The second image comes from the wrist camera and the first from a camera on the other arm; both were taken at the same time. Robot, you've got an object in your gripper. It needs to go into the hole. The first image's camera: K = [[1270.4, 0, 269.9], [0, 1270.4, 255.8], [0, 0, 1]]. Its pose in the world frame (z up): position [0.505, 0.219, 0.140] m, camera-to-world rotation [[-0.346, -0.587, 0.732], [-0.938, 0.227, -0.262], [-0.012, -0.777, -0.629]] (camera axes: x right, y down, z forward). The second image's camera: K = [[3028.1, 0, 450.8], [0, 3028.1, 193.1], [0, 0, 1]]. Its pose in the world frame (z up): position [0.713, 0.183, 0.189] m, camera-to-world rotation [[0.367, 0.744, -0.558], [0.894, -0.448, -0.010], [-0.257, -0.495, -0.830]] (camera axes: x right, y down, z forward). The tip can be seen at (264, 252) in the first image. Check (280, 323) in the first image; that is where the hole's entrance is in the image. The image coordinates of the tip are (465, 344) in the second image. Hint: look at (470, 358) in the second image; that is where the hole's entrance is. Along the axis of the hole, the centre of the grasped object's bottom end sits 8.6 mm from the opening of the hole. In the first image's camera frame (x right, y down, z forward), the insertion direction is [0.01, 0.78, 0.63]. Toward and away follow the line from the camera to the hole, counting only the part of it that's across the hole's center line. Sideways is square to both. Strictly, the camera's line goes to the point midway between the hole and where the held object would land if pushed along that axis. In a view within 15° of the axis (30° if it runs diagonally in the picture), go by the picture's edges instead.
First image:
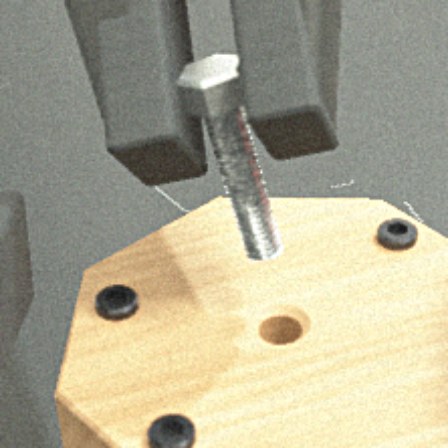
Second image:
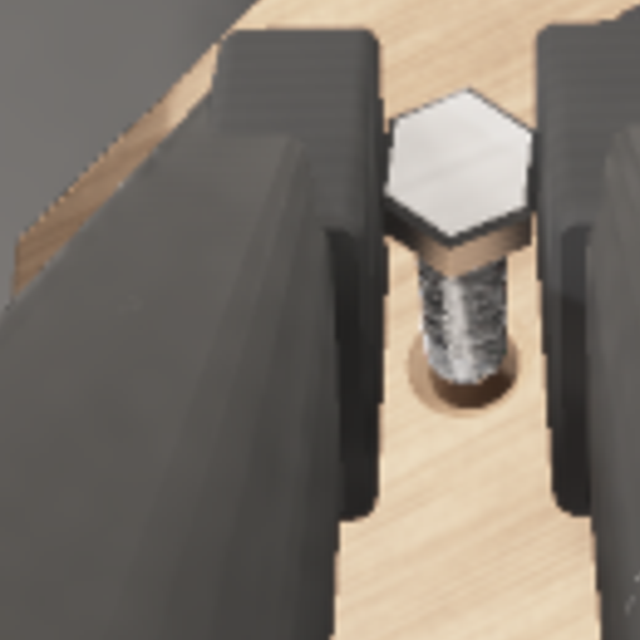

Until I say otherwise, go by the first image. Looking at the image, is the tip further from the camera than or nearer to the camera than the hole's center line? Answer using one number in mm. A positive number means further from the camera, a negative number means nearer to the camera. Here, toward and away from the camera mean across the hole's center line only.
3.8
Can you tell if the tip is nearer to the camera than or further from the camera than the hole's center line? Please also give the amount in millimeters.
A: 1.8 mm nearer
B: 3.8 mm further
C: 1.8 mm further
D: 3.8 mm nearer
B
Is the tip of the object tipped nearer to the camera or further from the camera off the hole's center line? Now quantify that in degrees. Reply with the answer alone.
8° nearer
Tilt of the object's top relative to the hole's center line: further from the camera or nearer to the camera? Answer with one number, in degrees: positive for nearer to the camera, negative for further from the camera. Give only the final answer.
-8
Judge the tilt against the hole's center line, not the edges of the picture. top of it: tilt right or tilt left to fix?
right
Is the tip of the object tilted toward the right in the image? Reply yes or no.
yes
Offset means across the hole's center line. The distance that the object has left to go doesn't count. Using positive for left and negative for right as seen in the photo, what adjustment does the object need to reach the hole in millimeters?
-1.8 mm
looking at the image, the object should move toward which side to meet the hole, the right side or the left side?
the right side
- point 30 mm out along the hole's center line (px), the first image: (278, 126)
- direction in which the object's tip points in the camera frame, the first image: [0.25, 0.83, 0.49]
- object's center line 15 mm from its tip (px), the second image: (462, 245)
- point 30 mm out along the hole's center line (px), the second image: (325, 101)
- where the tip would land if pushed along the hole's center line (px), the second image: (501, 409)
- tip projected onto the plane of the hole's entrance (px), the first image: (265, 304)
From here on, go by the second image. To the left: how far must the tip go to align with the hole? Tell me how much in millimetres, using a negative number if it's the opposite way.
0.2
